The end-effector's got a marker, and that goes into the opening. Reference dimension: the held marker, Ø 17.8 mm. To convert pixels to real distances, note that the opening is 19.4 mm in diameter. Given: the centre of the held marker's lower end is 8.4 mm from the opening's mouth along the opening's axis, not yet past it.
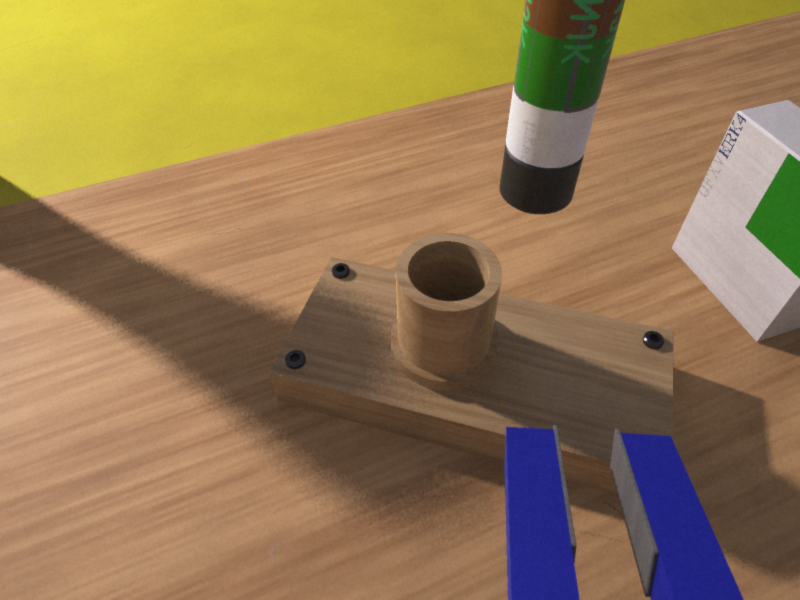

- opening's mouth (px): (448, 269)
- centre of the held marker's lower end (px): (535, 193)
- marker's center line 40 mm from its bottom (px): (568, 31)
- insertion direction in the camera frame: [0.01, 0.65, 0.76]
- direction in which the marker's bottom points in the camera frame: [0.01, 0.65, 0.76]
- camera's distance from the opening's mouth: 13.8 cm
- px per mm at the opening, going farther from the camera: 3.1
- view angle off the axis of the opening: 43 degrees
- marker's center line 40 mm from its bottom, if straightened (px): (568, 31)
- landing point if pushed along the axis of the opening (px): (530, 218)
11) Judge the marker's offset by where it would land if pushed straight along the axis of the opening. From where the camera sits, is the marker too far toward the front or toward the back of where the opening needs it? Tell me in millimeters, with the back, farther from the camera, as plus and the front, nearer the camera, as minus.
+21.5 mm
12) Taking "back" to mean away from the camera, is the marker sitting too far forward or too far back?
too far back
